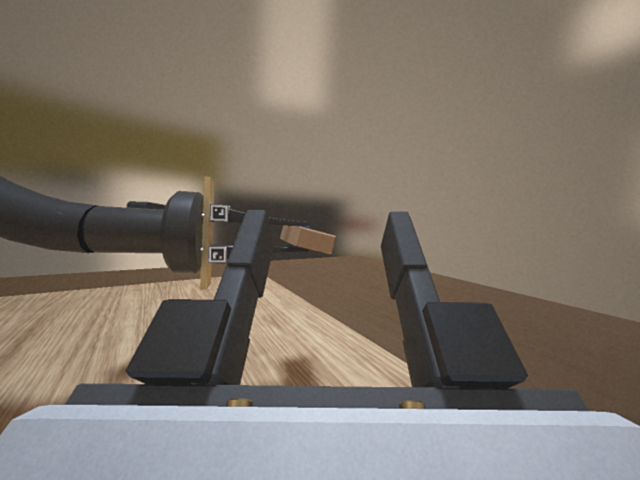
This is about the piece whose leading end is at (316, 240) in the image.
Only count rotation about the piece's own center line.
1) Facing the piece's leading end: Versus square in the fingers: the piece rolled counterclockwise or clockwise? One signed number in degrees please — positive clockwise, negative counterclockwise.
12
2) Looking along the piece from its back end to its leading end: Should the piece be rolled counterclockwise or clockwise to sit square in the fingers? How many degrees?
Clockwise, 12 degrees
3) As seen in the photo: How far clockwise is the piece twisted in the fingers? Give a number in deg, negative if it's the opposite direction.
12
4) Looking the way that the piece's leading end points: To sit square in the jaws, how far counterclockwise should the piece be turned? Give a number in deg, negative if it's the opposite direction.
-12
